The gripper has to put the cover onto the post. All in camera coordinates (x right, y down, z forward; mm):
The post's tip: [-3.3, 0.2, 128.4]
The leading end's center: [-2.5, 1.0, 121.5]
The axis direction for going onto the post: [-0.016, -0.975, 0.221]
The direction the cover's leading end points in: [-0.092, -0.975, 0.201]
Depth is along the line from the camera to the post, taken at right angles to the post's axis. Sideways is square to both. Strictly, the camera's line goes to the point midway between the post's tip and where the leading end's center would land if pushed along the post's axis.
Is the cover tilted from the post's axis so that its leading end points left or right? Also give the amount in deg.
4° left

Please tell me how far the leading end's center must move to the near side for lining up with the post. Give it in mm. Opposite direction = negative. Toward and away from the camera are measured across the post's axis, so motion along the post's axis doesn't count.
-6.5

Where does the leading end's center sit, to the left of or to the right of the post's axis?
right

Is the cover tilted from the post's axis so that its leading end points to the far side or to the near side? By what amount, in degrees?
1° to the near side
